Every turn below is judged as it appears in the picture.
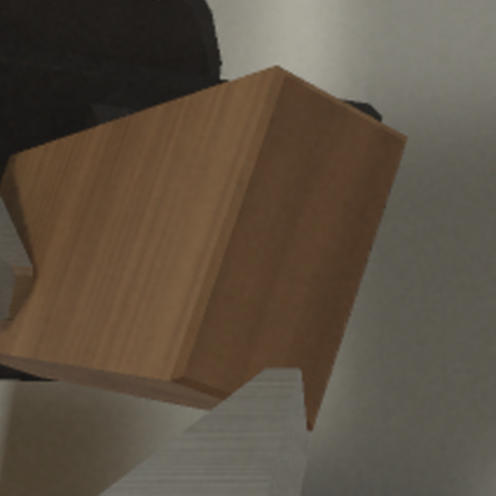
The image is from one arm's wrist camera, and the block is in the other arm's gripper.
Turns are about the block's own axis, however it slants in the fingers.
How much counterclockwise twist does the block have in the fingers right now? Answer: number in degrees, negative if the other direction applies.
-18
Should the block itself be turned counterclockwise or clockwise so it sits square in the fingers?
counterclockwise
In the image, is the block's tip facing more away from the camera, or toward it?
toward
